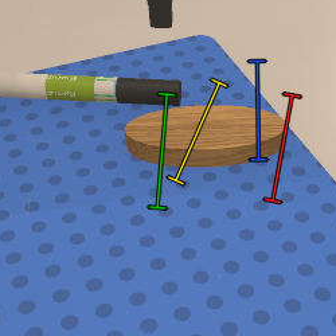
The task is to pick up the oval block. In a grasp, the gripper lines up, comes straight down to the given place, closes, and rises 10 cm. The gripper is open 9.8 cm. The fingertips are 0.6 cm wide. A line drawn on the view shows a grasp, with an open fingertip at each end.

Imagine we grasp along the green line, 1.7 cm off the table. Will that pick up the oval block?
No
